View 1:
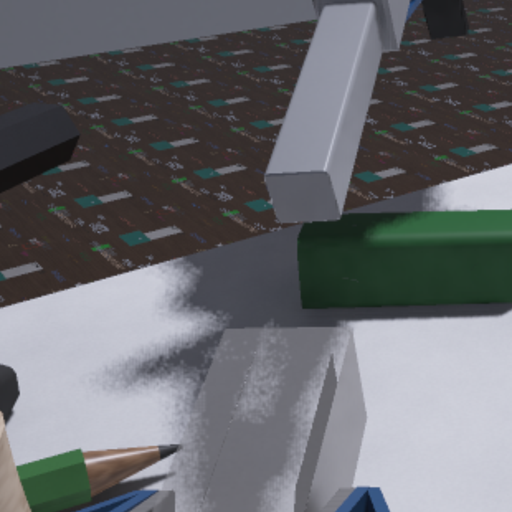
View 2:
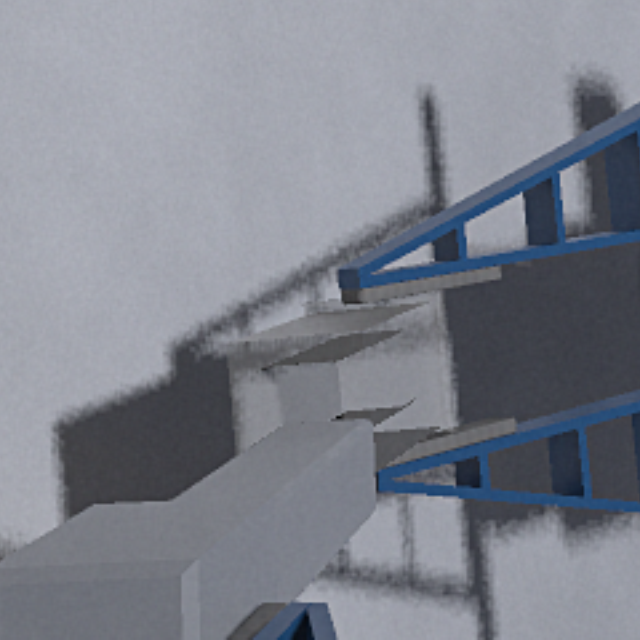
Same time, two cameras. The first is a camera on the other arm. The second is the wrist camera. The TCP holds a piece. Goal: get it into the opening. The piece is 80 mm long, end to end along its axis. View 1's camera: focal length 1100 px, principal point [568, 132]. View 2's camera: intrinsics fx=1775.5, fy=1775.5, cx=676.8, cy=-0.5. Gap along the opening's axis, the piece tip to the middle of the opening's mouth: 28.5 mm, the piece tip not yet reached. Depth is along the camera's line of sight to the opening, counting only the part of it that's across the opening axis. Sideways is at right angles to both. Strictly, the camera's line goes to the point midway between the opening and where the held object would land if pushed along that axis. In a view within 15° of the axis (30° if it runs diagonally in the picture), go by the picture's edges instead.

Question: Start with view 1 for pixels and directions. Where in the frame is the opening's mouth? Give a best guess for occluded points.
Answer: [298, 374]
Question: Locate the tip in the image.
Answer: [302, 198]
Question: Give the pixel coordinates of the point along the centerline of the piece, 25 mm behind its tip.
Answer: [328, 111]
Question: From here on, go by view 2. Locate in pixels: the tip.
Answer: [328, 468]
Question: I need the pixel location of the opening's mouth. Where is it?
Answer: [300, 408]
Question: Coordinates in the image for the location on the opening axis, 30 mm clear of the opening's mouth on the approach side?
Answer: [214, 451]
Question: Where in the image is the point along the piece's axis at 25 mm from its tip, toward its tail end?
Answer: [276, 514]
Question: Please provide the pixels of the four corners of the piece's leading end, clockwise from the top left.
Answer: [279, 422], [373, 418], [377, 514], [282, 519]
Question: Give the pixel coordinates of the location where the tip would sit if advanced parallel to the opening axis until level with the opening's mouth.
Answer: [396, 425]
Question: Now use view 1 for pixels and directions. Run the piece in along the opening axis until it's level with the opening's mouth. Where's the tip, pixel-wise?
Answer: [262, 309]
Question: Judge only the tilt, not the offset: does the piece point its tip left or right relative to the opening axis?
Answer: right
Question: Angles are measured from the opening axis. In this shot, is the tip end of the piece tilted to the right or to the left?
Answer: It's tilted to the right.
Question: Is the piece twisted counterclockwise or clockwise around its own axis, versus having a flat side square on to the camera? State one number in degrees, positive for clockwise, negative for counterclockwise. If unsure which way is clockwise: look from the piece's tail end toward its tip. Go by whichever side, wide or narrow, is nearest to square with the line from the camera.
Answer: 25
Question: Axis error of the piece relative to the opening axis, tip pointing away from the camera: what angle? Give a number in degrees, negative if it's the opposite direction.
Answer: 6
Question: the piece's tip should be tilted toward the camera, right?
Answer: yes
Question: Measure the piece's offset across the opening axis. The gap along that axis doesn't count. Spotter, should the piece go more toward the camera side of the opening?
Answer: No
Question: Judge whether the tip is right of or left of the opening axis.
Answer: left
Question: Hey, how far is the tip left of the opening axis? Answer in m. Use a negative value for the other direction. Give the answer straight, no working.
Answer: 0.0081
